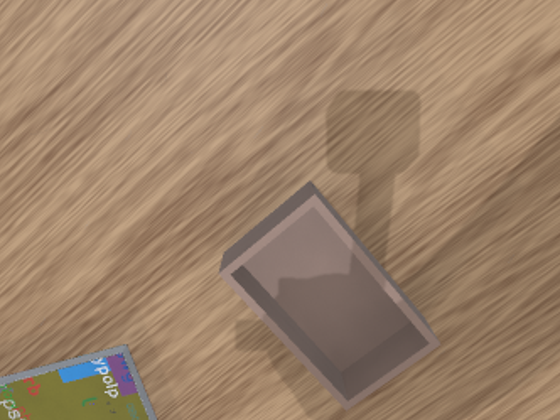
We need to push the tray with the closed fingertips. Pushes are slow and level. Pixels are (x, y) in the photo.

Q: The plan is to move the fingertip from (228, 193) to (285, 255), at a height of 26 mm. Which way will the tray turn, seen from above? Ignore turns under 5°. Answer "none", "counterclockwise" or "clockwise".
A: none
